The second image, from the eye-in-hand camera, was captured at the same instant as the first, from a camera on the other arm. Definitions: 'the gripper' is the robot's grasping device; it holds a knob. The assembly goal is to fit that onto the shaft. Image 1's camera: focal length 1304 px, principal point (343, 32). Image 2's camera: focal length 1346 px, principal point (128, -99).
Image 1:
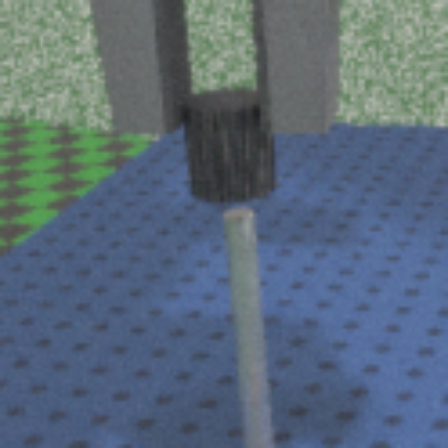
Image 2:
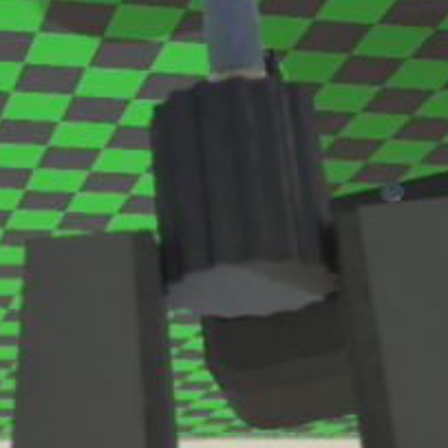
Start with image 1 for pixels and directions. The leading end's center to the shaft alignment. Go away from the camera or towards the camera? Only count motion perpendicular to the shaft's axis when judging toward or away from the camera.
Towards
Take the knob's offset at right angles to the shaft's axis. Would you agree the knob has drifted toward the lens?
No
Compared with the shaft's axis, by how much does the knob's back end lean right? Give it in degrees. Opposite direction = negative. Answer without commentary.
0
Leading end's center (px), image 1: (233, 189)
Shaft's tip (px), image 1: (238, 213)
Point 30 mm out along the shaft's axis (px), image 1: (223, 40)
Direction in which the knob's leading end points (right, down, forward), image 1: [0.06, 0.97, 0.22]
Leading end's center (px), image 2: (231, 112)
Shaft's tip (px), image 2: (238, 80)
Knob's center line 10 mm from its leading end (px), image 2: (243, 220)
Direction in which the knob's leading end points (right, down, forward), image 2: [-0.06, -0.83, 0.56]
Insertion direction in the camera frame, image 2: [-0.06, -0.83, 0.56]
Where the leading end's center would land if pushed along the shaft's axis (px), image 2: (227, 74)
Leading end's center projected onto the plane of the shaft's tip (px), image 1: (235, 209)
